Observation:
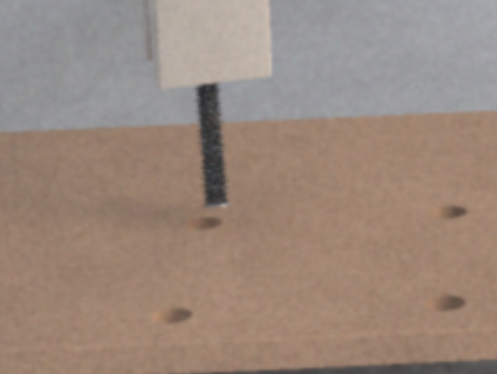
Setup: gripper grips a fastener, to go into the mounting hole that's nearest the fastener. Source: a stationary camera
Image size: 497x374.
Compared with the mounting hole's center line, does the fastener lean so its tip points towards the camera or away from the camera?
towards
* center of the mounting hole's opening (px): [204, 223]
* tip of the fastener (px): [216, 207]
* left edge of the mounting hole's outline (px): [185, 224]
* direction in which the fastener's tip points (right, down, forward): [0.09, 0.99, -0.07]
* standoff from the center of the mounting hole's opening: 4 mm
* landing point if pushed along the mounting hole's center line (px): [218, 224]
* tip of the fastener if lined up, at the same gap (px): [202, 206]
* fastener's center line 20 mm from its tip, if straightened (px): [210, 110]
